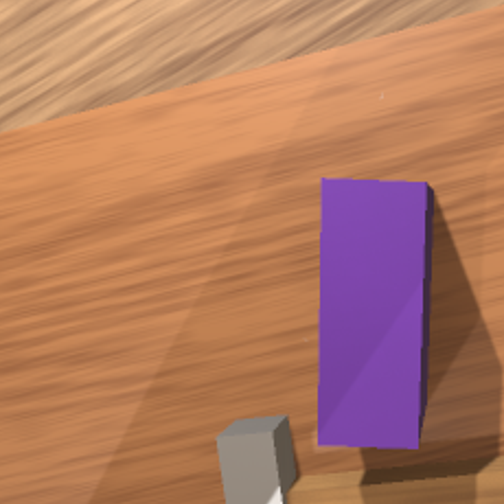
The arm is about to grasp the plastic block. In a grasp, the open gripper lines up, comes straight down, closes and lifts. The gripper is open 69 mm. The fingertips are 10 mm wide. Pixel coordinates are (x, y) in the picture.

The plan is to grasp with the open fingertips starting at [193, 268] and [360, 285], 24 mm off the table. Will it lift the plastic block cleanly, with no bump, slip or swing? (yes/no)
no
